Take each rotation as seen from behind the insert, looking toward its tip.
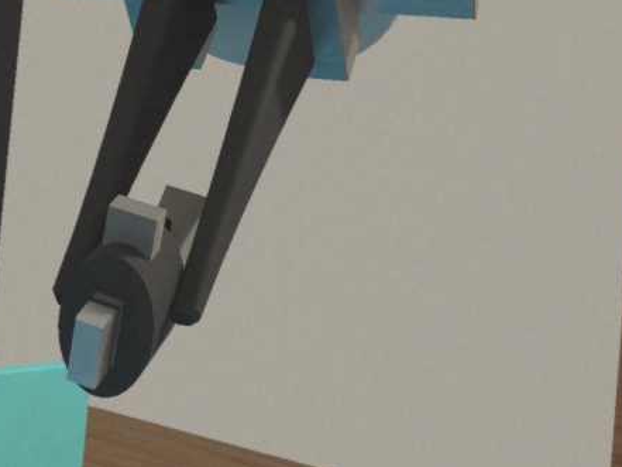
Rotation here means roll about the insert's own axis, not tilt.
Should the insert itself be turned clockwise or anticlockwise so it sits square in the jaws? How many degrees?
Clockwise, 12°

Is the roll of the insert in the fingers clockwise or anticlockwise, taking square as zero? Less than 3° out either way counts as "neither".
Anticlockwise
